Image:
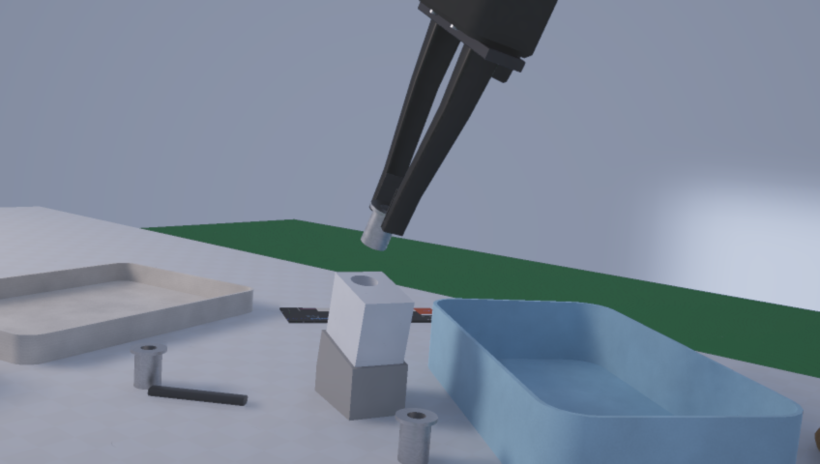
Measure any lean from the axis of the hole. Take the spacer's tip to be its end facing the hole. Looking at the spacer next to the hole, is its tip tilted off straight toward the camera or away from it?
Its tip is tilted off away from the camera.
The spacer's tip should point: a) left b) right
b
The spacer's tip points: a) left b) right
a
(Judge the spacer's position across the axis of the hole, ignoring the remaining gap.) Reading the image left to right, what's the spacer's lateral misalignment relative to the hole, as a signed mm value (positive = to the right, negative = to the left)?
+2 mm
